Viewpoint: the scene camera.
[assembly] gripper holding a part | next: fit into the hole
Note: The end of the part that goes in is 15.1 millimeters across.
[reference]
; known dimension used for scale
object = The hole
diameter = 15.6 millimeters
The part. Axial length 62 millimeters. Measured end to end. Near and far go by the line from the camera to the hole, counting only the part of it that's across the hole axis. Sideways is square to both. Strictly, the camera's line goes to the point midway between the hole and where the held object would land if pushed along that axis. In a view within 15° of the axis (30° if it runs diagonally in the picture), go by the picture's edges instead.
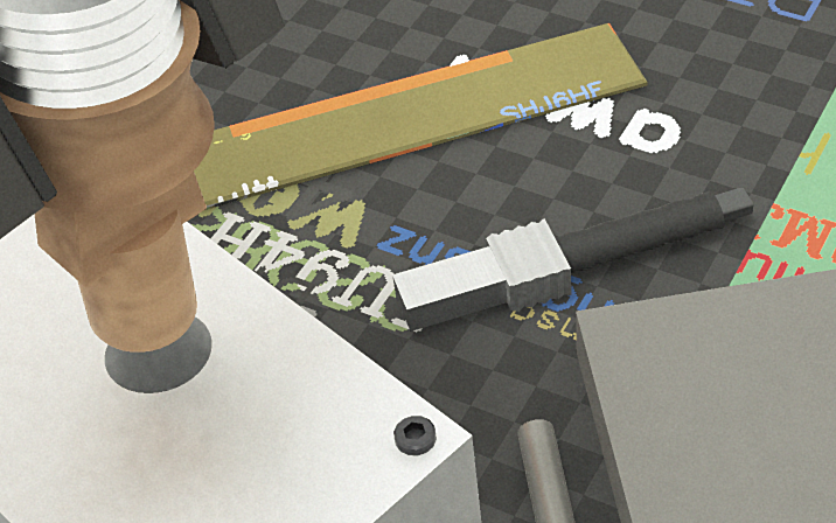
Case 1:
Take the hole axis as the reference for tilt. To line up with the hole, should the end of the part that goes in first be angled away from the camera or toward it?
toward
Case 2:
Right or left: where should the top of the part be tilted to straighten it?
left
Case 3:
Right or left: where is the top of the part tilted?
right
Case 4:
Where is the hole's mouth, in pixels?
[158, 350]
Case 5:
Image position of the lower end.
[143, 312]
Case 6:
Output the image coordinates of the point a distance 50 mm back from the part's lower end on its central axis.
[79, 37]
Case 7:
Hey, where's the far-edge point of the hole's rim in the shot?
[145, 313]
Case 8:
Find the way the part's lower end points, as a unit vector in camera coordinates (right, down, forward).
[-0.05, 0.62, 0.78]
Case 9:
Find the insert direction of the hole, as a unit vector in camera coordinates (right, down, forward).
[0.04, 0.64, 0.77]
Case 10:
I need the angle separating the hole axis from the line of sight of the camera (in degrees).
41.7°
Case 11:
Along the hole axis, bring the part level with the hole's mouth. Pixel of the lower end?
[157, 351]
